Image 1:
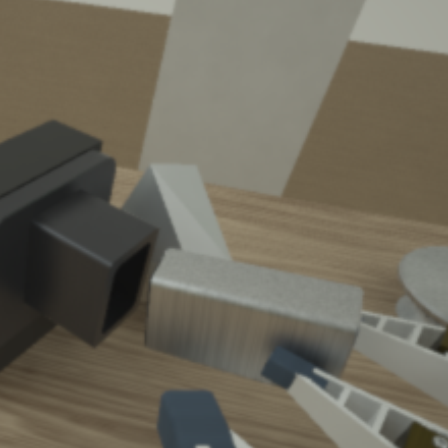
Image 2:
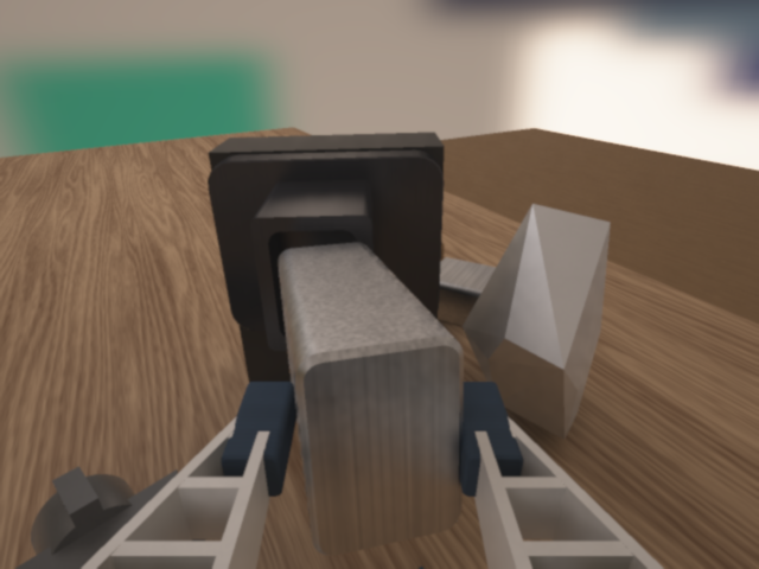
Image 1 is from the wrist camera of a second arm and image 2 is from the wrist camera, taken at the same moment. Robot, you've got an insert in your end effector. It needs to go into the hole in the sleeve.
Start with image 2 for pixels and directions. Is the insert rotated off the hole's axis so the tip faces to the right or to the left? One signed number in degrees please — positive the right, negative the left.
-10
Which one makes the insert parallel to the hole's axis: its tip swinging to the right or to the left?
right
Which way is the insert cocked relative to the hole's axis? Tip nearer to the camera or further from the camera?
further
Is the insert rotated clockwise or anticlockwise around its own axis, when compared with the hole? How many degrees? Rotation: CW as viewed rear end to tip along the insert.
0°
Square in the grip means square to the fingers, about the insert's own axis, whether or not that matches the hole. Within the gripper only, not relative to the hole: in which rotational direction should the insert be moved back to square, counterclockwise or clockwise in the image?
Clockwise
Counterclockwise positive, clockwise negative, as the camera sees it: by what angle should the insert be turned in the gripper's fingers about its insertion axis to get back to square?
-3°
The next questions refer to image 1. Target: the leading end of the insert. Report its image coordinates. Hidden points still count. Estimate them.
(155, 298)
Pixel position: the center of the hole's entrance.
(125, 289)
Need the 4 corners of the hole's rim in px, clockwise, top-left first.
(115, 268), (152, 239), (134, 306), (100, 337)
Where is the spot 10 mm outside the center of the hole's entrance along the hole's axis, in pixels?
(144, 300)
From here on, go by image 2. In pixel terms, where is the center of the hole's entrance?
(316, 287)
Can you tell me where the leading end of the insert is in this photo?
(328, 307)
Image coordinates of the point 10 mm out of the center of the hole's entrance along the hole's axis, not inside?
(313, 302)
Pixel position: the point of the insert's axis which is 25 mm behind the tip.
(340, 338)
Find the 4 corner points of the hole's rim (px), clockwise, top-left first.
(266, 232), (356, 229), (361, 337), (280, 339)
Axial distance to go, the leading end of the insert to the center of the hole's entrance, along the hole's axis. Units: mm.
12.7 mm
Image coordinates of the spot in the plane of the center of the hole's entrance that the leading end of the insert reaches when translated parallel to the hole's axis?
(331, 288)
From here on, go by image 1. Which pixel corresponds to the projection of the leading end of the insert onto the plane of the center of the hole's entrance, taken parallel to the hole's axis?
(131, 284)
